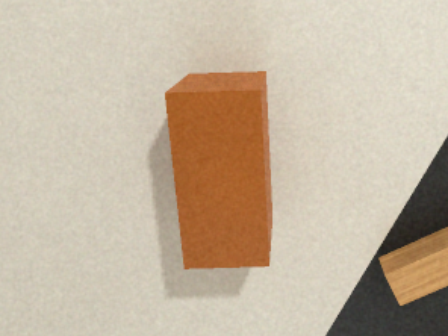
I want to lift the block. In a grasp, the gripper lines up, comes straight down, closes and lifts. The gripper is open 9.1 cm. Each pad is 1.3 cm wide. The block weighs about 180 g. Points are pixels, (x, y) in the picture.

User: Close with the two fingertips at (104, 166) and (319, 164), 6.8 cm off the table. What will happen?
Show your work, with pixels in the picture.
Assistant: Way in: clear.
Between the pads: nothing. They close 0.7 cm short of it.
Answer: The fingers miss it, and close on air.
